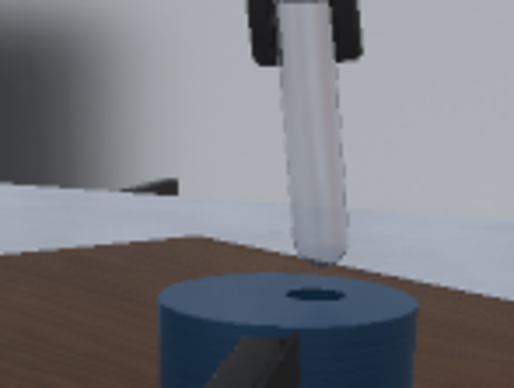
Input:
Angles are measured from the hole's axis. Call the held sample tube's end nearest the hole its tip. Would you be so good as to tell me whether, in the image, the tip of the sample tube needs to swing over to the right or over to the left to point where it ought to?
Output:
It needs to swing 6° over to the left.
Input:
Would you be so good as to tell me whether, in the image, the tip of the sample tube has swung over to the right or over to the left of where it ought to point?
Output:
It has swung 6° over to the right.
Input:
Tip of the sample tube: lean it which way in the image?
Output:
Left
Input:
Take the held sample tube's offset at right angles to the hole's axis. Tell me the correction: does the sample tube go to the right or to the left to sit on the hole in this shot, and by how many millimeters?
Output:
To the left, 2 millimeters
